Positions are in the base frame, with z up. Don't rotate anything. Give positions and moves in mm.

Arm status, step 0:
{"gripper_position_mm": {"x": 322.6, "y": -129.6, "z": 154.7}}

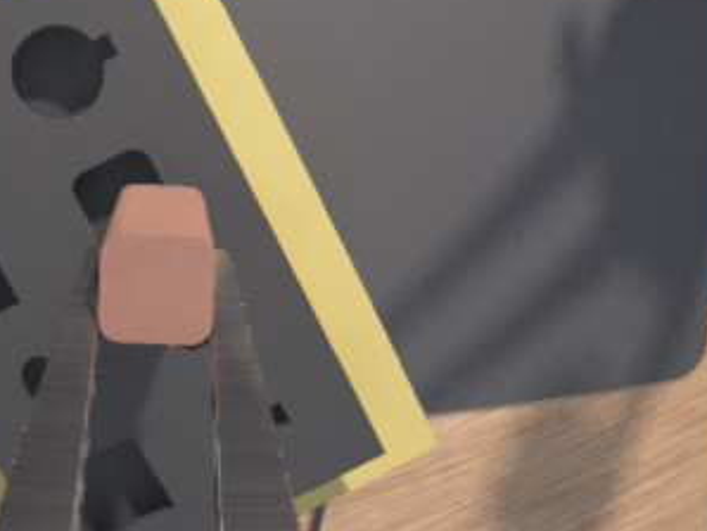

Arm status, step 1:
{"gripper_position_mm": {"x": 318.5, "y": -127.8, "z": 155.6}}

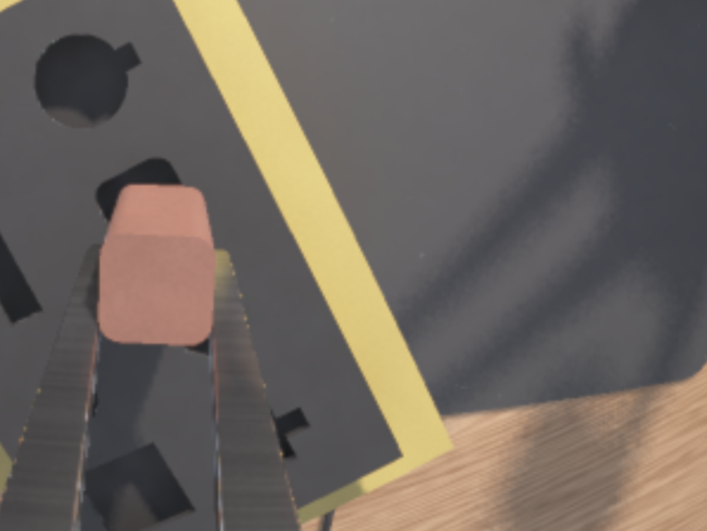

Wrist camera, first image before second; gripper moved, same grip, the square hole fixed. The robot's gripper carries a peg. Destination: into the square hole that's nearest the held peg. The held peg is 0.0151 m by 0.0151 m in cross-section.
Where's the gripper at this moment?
{"x": 318.5, "y": -127.8, "z": 155.6}
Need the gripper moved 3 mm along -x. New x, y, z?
{"x": 315.5, "y": -127.8, "z": 155.6}
